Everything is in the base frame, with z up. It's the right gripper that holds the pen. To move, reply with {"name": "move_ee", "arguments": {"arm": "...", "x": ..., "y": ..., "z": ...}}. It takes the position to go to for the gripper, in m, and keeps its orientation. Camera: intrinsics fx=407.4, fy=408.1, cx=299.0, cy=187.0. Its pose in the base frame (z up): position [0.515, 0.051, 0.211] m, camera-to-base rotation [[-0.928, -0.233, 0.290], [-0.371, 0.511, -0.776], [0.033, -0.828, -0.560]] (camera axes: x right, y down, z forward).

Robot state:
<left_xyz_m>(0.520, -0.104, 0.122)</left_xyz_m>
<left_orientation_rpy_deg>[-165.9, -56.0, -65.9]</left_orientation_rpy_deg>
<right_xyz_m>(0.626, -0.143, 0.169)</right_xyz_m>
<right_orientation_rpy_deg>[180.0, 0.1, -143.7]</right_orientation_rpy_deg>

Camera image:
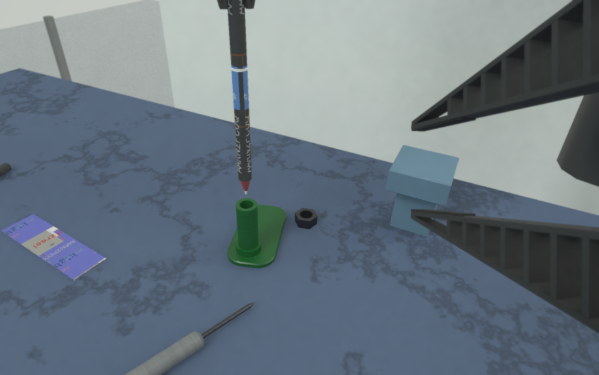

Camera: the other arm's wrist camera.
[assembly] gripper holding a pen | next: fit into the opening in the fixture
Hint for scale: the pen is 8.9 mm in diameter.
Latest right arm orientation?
[180.0, 0.1, -143.7]

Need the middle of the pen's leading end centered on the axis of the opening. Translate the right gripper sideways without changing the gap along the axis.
{"name": "move_ee", "arguments": {"arm": "right", "x": 0.626, "y": -0.143, "z": 0.169}}
